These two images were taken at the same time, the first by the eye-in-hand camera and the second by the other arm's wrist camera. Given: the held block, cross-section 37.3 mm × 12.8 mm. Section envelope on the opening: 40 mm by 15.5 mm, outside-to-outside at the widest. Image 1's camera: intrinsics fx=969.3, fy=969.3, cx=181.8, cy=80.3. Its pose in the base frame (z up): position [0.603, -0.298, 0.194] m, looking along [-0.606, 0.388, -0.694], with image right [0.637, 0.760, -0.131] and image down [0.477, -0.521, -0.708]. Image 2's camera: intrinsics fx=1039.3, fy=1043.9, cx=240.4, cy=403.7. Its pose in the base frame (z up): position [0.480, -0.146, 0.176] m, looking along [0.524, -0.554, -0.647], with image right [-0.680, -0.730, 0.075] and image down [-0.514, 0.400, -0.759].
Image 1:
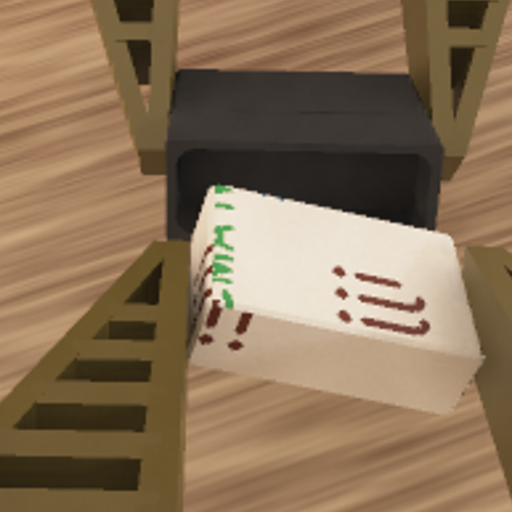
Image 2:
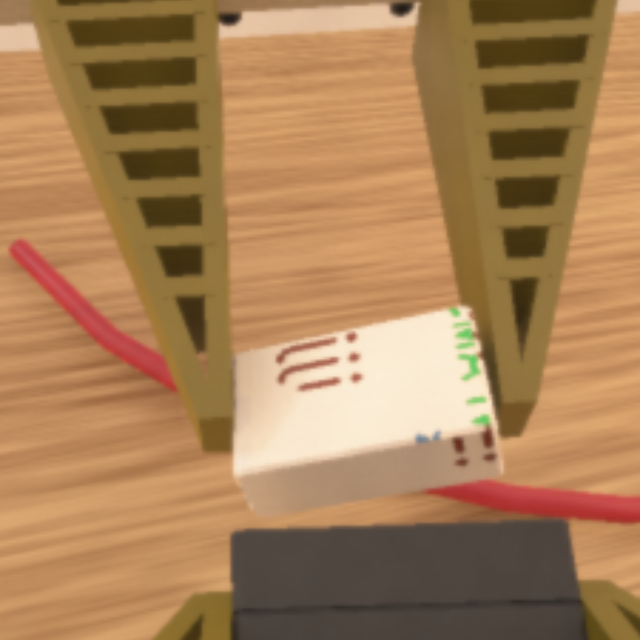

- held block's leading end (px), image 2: (369, 476)
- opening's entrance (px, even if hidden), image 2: (392, 547)

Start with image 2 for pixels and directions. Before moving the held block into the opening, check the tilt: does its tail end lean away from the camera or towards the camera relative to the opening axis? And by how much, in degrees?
away, 12°

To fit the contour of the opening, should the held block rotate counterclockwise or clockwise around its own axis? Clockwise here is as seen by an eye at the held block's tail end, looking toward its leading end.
counterclockwise
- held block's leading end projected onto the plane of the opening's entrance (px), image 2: (375, 550)

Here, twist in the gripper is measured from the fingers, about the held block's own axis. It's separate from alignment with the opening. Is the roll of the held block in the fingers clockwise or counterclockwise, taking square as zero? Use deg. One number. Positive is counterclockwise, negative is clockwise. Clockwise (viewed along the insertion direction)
-14
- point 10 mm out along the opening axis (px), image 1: (306, 227)
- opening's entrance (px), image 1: (301, 195)
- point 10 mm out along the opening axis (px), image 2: (386, 479)
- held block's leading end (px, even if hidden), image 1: (320, 238)
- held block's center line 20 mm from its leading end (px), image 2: (357, 369)
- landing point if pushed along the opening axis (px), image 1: (315, 202)

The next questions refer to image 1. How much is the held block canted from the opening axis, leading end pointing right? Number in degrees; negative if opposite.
2

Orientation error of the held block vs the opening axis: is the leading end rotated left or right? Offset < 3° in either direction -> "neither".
neither

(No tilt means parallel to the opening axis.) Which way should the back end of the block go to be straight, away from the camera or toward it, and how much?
Toward the camera, 12 degrees.

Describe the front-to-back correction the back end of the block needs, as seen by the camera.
Leaning toward the camera
